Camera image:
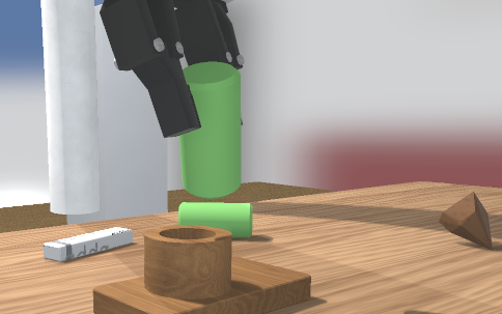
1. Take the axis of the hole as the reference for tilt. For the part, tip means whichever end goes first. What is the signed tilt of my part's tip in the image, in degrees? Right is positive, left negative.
3°
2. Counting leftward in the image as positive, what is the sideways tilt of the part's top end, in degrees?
3°
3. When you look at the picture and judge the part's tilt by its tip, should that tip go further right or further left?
The tip should go further left.
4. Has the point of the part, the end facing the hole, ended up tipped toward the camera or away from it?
Away from it
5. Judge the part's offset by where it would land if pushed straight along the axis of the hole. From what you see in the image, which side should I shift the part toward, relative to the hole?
The left
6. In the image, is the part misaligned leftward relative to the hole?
No
